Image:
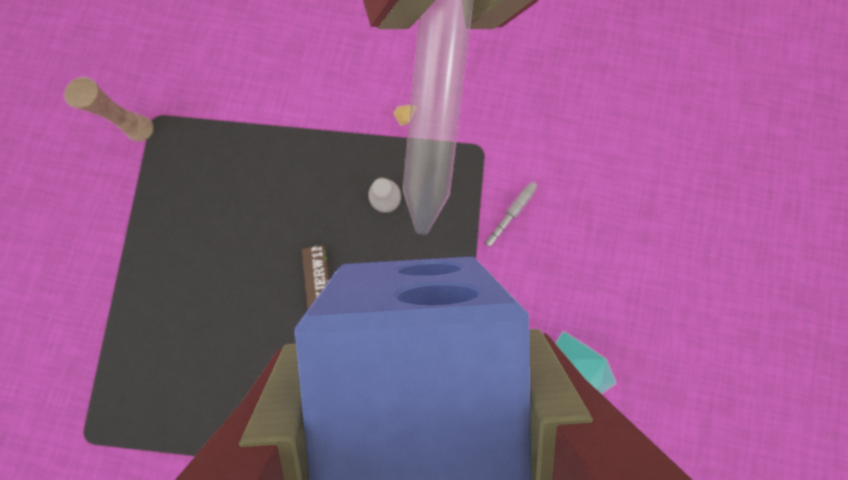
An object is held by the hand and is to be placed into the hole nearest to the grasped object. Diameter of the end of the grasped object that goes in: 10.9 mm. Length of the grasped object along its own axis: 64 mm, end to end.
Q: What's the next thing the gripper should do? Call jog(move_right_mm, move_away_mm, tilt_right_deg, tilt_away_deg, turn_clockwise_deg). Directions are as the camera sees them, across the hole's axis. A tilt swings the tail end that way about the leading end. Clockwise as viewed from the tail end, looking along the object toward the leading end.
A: jog(1.4, -3.6, -9, 7, 0)
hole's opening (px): [429, 267]
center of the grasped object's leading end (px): [421, 232]
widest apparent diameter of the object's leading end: 11 px
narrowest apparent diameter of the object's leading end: 3 px
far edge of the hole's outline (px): [429, 261]
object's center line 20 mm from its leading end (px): [431, 147]
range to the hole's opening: 9.8 cm
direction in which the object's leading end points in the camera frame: [-0.11, 0.96, 0.25]
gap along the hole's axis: 0.78 cm
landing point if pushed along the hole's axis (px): [423, 264]
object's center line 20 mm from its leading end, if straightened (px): [417, 147]
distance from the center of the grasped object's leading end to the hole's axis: 0.39 cm
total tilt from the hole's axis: 11°
